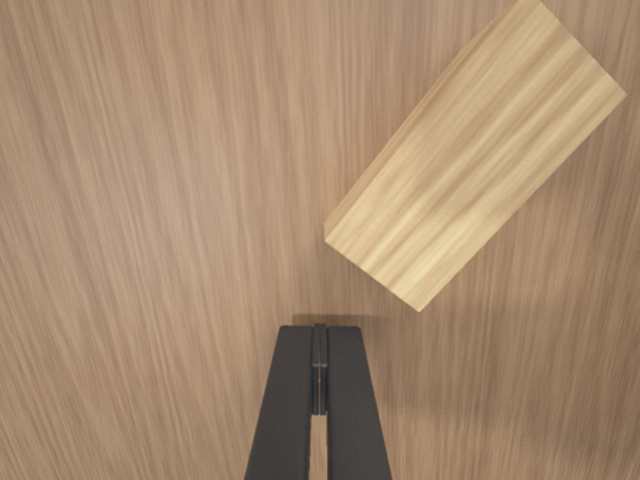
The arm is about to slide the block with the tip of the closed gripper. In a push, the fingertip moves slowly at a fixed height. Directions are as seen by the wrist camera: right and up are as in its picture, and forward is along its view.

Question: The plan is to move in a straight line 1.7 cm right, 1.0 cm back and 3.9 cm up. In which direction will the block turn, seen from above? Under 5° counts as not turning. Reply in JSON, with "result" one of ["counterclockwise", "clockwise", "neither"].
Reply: {"result": "neither"}
